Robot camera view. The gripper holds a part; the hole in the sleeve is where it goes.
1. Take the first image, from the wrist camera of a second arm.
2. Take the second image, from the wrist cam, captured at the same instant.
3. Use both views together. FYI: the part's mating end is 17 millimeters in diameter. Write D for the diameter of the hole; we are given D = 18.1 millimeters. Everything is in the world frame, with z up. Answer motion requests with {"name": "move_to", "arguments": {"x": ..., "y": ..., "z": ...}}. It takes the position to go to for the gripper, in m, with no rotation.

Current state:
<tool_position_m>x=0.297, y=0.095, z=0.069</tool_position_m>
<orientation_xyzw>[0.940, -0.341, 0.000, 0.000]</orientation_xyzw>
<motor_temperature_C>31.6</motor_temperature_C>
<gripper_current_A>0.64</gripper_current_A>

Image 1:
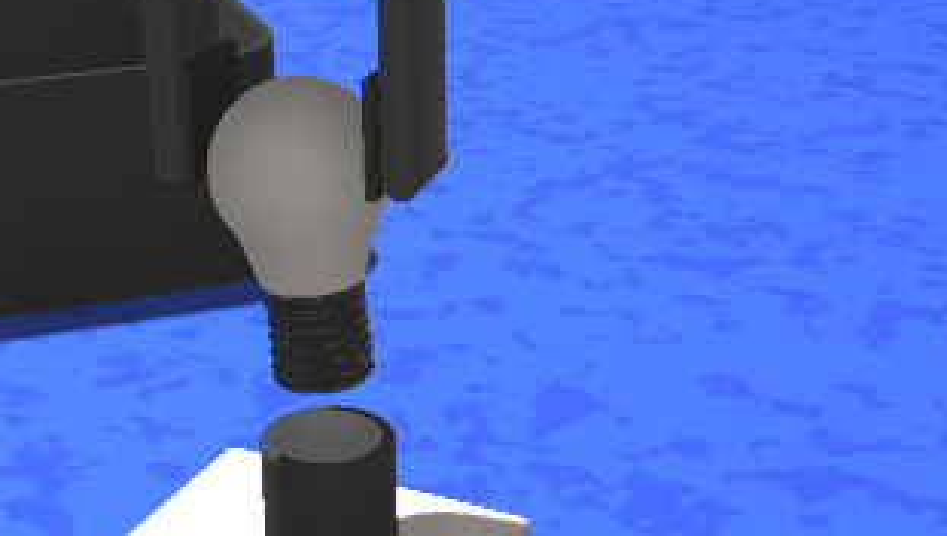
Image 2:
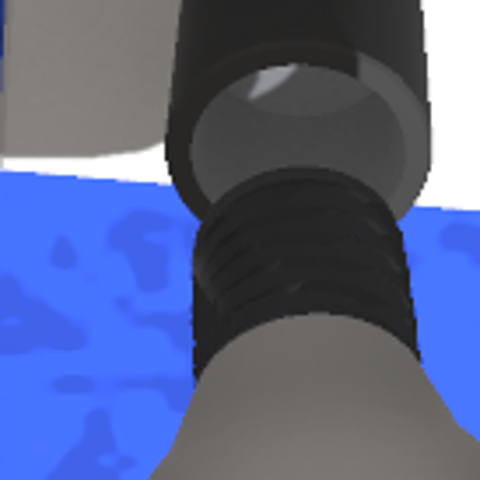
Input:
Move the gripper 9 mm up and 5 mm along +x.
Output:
{"name": "move_to", "arguments": {"x": 0.302, "y": 0.095, "z": 0.078}}

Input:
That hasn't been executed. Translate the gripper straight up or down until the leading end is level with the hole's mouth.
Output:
{"name": "move_to", "arguments": {"x": 0.297, "y": 0.095, "z": 0.058}}

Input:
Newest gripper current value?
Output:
0.64 A
